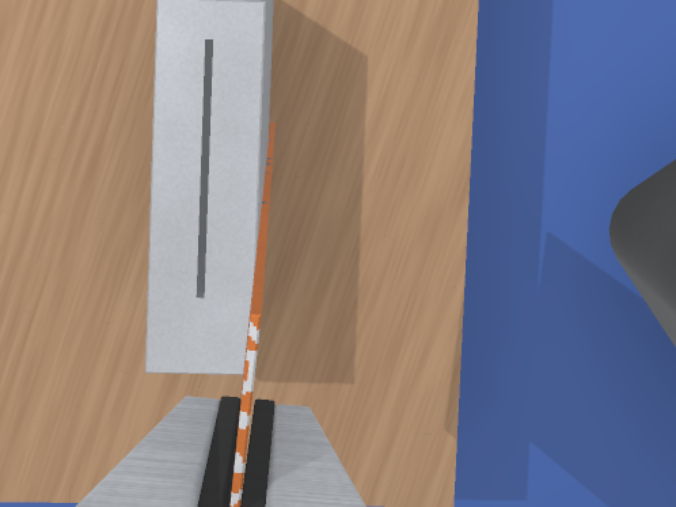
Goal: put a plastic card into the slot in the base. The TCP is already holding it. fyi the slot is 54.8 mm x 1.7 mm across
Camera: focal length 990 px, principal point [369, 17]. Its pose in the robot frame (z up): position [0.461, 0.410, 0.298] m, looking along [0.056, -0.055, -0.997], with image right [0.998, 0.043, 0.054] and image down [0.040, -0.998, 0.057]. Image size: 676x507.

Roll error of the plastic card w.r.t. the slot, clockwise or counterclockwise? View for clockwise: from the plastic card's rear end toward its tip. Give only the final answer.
Clockwise

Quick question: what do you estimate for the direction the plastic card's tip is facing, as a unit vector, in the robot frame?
[-0.03, 0.03, -1.00]

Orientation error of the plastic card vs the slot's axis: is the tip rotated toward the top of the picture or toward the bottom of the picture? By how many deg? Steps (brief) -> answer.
Tip at [256, 274]
50 mm back along its center line: [243, 413]
If it were straight, that would be at [232, 402]
The difference has a component of 12.2 px toward the bottom of the picture
At about 7.89 px/mm, that's 12.2 / 7.89 = 1.5 mm
Its rear end leans asin(1.5 / 50) = 2° that way, so its tip points toward the top of the picture
Answer: Up, 2°

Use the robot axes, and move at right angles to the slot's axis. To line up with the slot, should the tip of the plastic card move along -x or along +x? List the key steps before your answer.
Move right ≈ -12.9 mm, along [1.00, 0.04, 0.00]
Move toward the bottom of the picture ≈ -10.8 mm, along [0.04, -1.00, 0.00]
x: -12.9 × 1.0 + -10.8 × 0.04 = -13.3 mm
Answer: -x

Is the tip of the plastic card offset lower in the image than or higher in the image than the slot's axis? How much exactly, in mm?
Lower, 10.8 mm

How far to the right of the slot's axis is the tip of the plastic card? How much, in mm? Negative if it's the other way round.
12.9

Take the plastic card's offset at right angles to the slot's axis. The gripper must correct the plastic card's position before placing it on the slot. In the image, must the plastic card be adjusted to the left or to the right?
To the left

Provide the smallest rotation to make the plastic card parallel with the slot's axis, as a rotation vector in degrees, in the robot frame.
[-2, -2, 0]

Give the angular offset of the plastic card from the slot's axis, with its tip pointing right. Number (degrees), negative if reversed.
-1

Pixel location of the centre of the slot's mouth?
[204, 169]

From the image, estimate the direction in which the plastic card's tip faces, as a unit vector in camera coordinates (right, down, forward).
[-0.08, -0.09, 0.99]

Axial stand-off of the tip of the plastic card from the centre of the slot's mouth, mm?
Unclear when looking along the axis: about 22 to 44 mm. A side view would settle it.

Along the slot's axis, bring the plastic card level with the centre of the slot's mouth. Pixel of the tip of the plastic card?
[266, 219]

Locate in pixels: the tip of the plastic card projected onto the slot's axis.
[181, 214]

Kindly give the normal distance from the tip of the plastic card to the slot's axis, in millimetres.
16.8 mm

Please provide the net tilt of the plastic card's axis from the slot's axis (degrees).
2°
